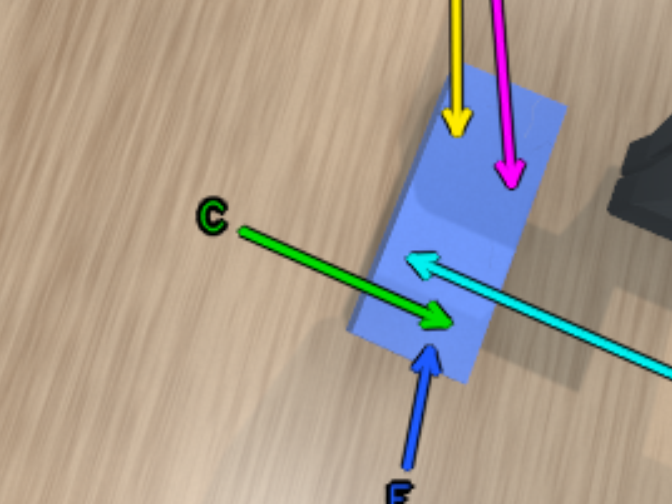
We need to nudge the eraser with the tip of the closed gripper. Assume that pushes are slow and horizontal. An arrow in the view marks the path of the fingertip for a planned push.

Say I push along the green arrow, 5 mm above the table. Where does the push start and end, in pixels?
From [242, 231] to [446, 322]

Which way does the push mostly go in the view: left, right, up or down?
right

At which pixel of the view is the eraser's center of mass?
[456, 218]

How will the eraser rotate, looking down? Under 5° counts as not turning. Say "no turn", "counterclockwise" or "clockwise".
counterclockwise
